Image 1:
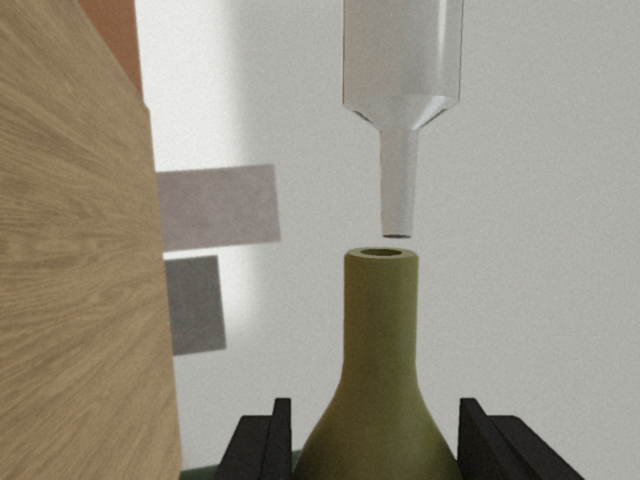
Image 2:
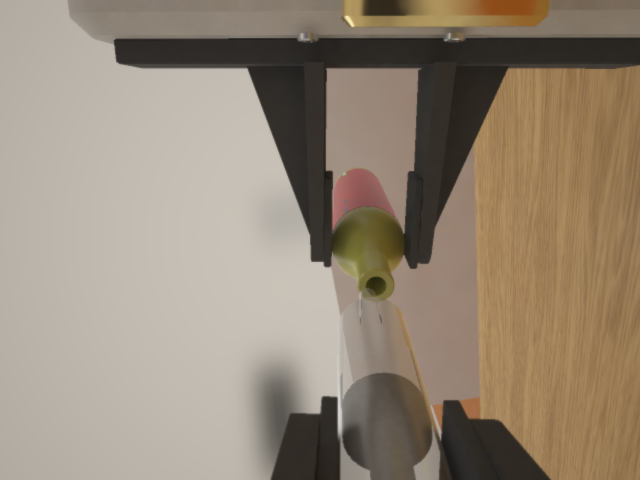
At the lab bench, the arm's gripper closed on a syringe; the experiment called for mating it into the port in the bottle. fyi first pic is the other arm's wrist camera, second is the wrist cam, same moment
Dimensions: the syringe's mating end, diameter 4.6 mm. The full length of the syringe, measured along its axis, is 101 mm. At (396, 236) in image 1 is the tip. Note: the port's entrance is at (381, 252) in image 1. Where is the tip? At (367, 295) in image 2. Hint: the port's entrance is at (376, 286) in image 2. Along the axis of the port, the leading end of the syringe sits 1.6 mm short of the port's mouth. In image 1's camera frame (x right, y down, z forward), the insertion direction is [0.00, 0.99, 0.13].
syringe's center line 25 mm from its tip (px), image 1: (401, 20)
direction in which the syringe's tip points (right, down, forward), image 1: [0.00, 0.99, 0.13]
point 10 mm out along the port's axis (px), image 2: (379, 304)
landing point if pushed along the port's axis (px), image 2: (366, 292)
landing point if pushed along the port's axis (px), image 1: (396, 249)

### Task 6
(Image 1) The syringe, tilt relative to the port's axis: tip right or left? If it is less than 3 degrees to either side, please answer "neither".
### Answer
neither

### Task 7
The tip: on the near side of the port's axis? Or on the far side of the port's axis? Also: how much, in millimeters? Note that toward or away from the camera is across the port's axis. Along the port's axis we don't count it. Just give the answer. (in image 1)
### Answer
far side, 2.0 mm

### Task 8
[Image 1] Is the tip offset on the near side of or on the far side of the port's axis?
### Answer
far side
